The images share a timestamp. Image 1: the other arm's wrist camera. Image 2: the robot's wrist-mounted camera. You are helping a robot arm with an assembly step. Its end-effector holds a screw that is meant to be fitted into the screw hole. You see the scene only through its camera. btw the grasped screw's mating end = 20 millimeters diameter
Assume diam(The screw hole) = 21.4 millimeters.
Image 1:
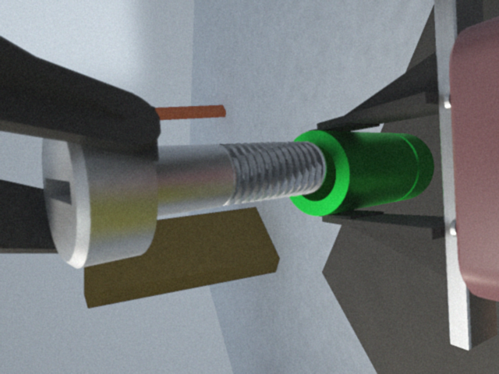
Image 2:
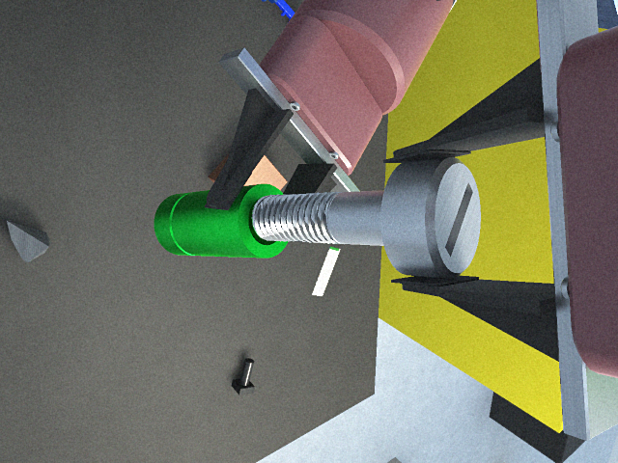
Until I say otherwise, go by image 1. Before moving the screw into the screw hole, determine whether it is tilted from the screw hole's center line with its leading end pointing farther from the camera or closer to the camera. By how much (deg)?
closer, 2°

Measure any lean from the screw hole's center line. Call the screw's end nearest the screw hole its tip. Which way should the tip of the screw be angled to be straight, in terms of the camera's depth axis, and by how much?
Away from the camera, 2°

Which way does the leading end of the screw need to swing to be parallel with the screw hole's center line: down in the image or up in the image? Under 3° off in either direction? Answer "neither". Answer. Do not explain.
neither

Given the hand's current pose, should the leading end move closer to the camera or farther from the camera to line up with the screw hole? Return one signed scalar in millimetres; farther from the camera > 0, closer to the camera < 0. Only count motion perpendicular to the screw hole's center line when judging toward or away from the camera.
0
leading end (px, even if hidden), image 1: x=307, y=167
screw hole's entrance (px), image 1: x=313, y=173
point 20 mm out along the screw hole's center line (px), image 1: x=275, y=176
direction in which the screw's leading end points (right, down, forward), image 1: [0.78, -0.09, 0.62]
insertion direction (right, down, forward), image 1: [0.77, -0.07, 0.64]
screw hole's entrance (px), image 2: x=266, y=220
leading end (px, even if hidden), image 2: x=267, y=217
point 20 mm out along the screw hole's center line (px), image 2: x=300, y=219
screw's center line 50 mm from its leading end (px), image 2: x=363, y=218
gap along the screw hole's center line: 3 mm
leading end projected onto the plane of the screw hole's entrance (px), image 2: x=263, y=218
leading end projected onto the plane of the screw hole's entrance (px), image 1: x=312, y=167
